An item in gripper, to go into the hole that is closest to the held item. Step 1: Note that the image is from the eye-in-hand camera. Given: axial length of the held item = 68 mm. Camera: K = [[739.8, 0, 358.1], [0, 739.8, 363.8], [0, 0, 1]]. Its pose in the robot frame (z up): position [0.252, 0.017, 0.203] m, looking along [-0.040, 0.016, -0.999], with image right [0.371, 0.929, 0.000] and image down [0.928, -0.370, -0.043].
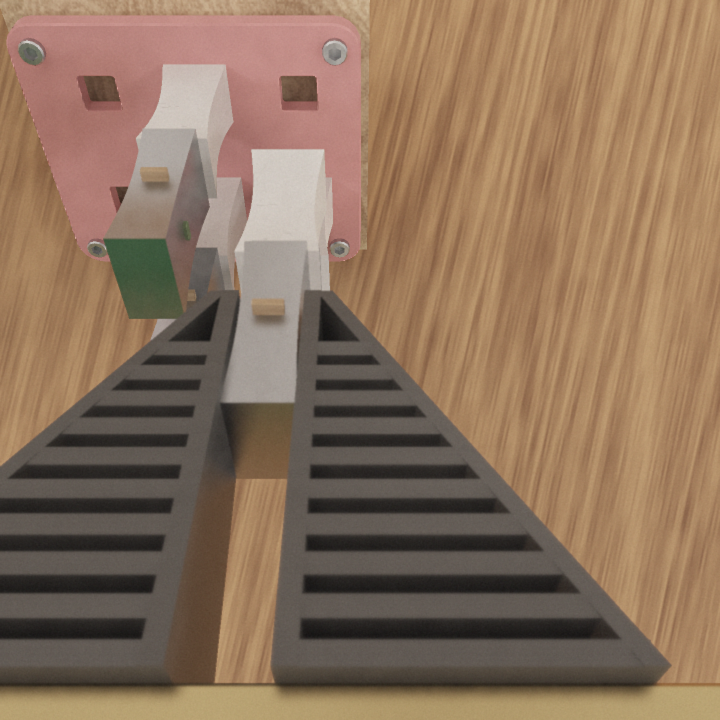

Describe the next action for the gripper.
It's lined up and straight, so slide it straight in.
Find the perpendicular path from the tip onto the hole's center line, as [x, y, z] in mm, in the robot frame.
[0.0, -0.2, -0.1]
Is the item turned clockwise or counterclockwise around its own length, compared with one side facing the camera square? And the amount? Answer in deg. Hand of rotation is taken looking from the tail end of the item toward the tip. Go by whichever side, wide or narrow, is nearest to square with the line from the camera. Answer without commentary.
Counterclockwise, 9 degrees
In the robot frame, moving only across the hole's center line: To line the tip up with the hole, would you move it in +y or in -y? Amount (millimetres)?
-y, 0.2 mm
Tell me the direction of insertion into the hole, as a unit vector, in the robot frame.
[-0.72, 0.29, -0.63]
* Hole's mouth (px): (298, 94)
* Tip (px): (292, 158)
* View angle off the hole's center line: 29 degrees
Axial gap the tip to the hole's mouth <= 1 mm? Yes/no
No
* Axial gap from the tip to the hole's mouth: 25.1 mm
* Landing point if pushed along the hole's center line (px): (299, 93)
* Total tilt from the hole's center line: 0 degrees
